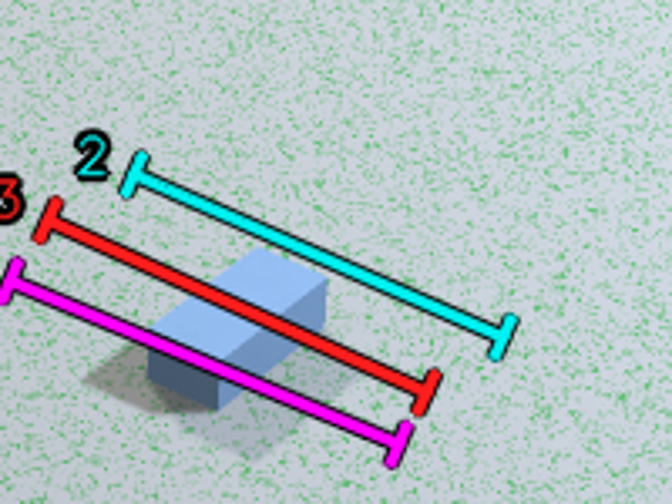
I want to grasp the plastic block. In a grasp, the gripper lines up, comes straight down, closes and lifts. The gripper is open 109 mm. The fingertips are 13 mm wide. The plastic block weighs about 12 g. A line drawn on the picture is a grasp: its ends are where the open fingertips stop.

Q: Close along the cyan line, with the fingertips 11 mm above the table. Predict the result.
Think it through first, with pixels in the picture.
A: Open fingertips: [134, 174] and [503, 337]
Way in: clear.
Between the pads: nothing. They close 3 mm to the side of it.
Answer: The fingers miss it, and close on air.
